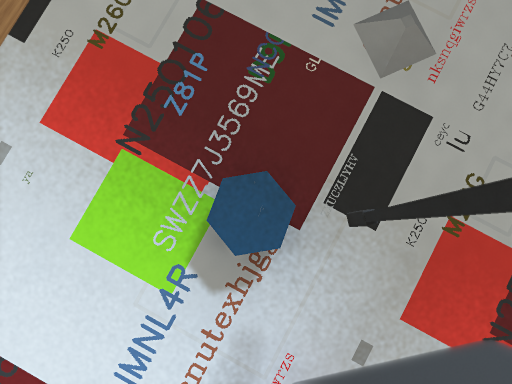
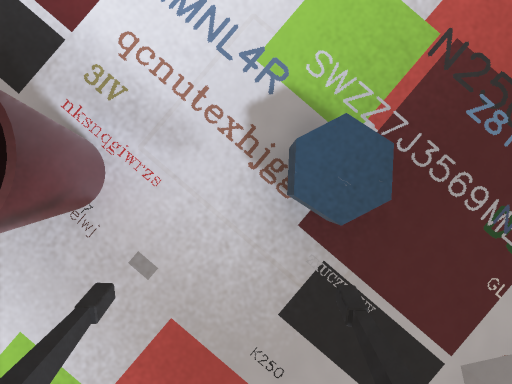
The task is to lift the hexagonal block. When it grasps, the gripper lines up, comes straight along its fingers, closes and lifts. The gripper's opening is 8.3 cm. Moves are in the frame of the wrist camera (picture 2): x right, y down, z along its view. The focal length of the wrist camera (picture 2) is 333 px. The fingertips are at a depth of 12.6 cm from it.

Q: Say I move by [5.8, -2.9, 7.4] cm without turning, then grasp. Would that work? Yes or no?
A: No

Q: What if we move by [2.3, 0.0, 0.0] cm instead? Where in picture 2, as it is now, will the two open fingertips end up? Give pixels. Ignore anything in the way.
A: [175, 290] and [395, 292]

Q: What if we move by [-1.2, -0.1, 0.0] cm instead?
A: [82, 287] and [303, 289]

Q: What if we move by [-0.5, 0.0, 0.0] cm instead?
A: [103, 290] and [323, 292]
